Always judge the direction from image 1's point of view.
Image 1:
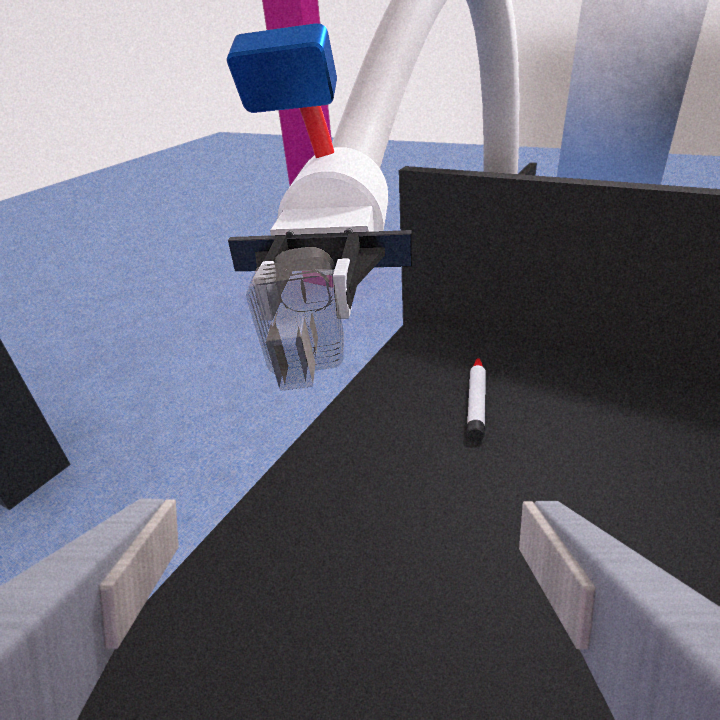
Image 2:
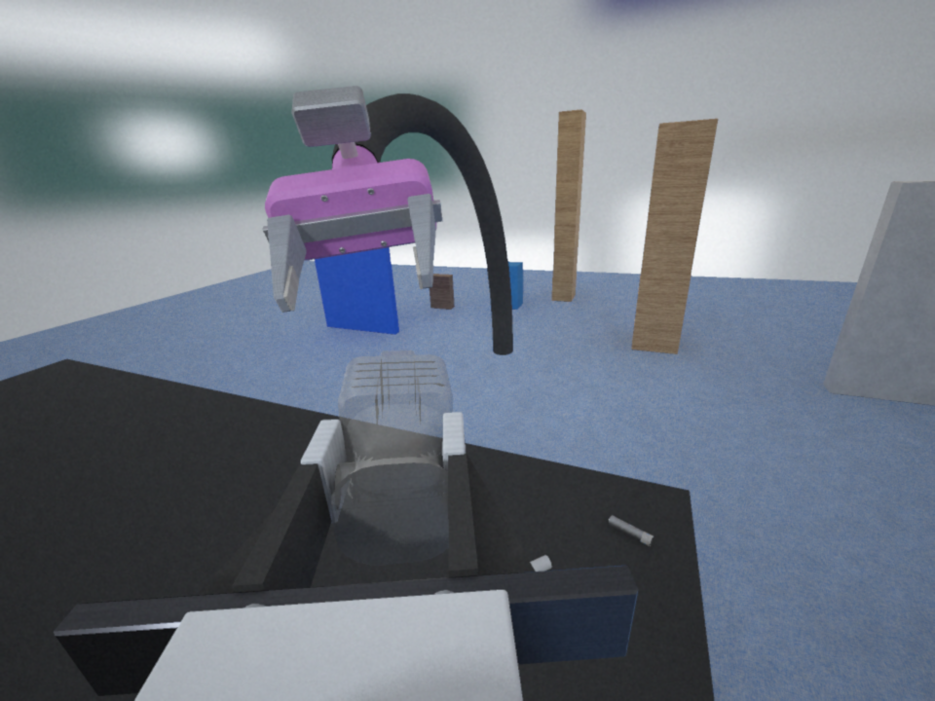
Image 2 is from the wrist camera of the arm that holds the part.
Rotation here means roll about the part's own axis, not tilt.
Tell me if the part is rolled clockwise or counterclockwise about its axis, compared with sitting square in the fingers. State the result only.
counterclockwise
